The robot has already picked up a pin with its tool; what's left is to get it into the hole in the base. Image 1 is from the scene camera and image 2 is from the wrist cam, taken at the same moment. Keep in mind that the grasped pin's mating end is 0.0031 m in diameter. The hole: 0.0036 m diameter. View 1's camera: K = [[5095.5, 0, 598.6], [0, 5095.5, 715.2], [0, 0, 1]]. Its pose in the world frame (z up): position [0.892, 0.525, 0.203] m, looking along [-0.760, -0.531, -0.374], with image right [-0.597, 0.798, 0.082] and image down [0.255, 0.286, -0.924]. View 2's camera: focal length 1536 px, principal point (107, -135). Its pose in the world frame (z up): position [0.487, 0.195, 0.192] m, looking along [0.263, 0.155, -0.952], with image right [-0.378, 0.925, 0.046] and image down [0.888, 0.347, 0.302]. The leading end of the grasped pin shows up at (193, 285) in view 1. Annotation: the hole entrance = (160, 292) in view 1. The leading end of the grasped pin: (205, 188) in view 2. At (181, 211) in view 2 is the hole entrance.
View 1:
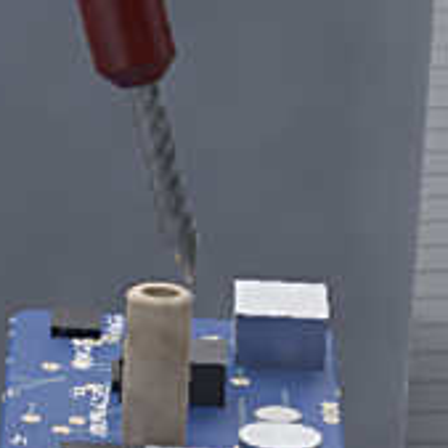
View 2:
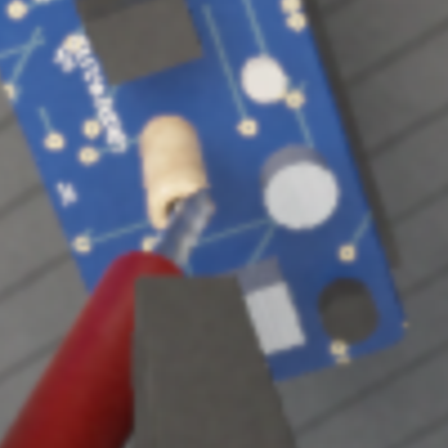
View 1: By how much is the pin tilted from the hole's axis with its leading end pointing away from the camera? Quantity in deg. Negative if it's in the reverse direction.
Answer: -10
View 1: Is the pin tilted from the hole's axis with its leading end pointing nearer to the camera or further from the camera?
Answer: nearer
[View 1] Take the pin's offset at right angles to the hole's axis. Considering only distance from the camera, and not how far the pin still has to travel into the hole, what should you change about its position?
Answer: Move it closer to the camera
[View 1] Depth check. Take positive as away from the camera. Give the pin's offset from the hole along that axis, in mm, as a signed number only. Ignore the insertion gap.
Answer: +1.8
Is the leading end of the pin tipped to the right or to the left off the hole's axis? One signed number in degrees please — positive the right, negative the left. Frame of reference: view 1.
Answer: 17
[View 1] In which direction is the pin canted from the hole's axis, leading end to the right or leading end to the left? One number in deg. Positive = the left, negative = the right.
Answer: -17
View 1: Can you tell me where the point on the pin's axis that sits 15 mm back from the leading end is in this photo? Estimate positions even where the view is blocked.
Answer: (152, 126)
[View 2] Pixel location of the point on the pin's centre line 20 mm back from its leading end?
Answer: (149, 288)
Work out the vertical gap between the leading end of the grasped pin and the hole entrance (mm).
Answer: 0.2
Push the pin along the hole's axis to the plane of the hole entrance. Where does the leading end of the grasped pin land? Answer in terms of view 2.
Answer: (204, 187)
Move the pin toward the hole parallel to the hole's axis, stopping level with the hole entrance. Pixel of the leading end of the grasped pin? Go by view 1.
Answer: (192, 288)
